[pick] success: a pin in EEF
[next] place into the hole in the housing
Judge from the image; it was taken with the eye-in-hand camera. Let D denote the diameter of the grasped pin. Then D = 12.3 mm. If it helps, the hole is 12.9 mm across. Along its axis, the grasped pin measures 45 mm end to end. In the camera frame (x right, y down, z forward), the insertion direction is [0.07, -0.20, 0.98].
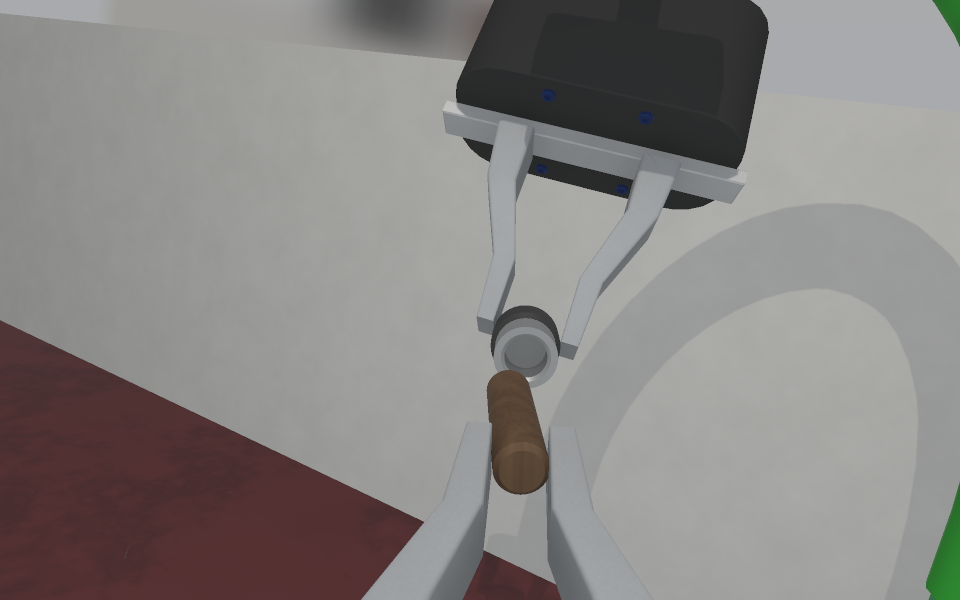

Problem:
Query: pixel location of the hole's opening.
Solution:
(525, 358)

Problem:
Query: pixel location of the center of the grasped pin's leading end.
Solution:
(508, 388)

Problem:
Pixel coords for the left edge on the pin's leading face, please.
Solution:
(491, 388)

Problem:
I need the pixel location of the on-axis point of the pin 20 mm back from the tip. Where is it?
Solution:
(513, 419)

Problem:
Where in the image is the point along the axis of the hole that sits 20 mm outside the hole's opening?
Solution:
(526, 381)

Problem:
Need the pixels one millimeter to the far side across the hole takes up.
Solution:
3.2

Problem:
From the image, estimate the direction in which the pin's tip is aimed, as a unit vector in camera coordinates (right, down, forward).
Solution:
[-0.01, -0.23, 0.97]

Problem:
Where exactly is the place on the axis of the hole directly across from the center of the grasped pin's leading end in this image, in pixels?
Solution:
(526, 367)

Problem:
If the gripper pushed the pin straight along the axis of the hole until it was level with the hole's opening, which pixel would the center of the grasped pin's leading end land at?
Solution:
(508, 378)

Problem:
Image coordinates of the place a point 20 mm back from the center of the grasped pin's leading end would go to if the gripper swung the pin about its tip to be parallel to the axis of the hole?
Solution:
(506, 417)

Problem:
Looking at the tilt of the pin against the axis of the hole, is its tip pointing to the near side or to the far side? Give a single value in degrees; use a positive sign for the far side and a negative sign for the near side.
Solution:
-1

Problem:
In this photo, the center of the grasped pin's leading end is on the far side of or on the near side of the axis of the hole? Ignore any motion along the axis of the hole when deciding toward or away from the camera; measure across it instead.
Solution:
Far side

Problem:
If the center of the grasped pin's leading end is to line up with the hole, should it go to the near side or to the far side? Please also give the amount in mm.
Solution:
6.5 mm to the near side

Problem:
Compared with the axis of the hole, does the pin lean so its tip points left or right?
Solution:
Left

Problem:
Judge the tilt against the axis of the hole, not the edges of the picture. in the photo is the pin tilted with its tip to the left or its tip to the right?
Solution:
left

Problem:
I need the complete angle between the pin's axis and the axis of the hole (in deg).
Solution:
5
